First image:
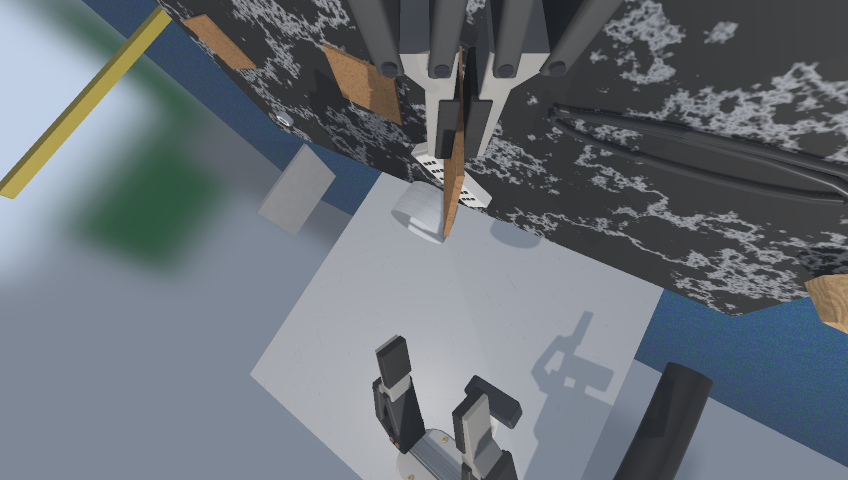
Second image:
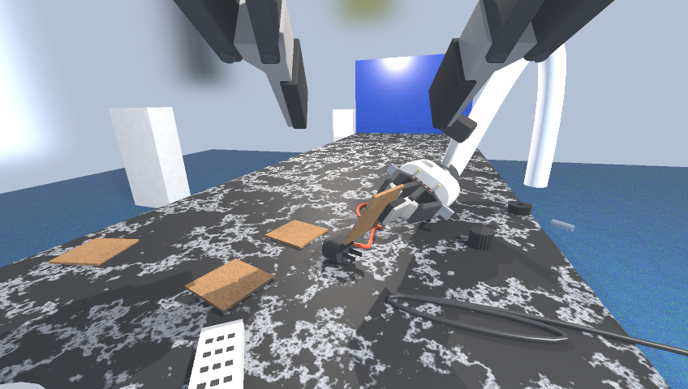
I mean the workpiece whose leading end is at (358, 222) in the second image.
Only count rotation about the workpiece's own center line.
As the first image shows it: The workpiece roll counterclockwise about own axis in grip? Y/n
no

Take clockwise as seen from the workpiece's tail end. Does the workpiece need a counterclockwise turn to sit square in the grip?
yes
